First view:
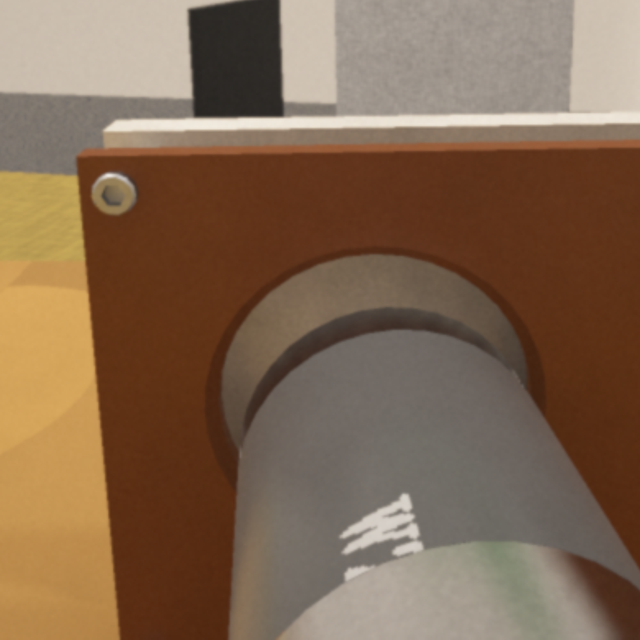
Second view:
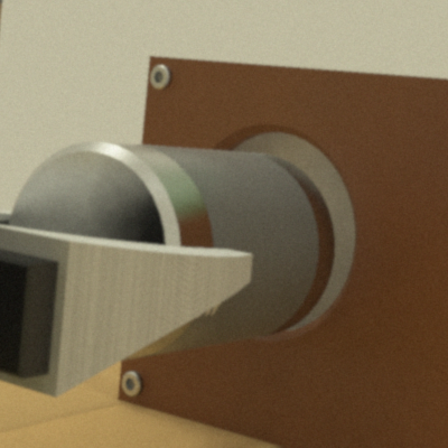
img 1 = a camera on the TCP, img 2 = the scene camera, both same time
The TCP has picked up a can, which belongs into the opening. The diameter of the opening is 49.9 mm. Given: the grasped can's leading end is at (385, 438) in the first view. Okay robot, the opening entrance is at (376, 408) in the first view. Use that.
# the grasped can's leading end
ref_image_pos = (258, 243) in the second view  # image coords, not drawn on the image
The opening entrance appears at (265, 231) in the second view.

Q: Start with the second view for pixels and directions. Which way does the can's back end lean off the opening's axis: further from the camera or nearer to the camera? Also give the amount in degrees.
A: 5° nearer
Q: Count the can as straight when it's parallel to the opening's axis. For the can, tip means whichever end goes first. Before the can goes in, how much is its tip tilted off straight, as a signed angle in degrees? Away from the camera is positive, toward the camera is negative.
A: +5°
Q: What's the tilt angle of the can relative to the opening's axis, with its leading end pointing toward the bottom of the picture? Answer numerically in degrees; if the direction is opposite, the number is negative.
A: 1
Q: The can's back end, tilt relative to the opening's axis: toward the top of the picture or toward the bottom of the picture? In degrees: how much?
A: 1° up
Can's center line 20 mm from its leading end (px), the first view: (406, 519)
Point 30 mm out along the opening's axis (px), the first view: (385, 535)
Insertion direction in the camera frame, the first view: [-0.02, -0.23, 0.97]
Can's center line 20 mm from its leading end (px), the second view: (215, 245)
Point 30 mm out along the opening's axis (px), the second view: (190, 236)
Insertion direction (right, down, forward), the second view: [0.57, 0.08, 0.82]
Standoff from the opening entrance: 4.4 mm
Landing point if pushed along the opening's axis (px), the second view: (269, 243)
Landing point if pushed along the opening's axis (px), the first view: (384, 423)
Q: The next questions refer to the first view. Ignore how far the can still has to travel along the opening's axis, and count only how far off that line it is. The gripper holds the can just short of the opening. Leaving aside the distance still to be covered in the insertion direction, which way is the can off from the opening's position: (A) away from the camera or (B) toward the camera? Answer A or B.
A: A
